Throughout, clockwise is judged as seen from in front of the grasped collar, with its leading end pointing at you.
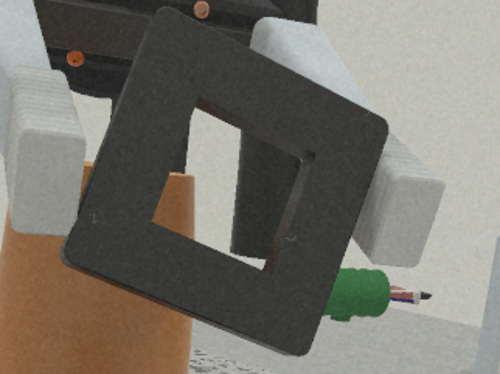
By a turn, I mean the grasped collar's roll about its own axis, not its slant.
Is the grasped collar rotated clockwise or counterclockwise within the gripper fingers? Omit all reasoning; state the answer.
clockwise

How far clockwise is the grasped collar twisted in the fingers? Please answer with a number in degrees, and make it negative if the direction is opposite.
18.1
